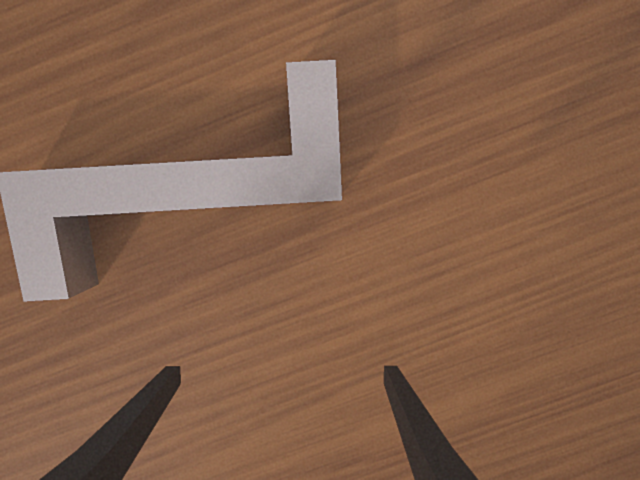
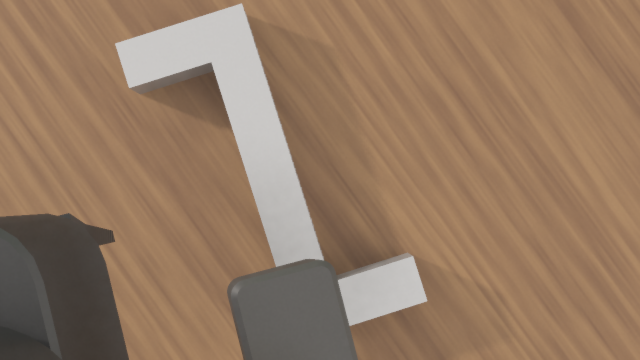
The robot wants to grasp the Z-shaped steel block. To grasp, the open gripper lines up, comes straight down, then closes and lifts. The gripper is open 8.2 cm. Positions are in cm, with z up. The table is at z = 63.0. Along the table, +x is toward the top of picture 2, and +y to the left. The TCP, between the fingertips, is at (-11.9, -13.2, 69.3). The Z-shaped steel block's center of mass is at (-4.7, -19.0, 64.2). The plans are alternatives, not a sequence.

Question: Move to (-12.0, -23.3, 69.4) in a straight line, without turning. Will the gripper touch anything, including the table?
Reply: No

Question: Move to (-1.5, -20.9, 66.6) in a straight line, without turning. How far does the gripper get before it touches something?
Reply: All the way

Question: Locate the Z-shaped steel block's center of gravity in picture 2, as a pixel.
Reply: (272, 172)
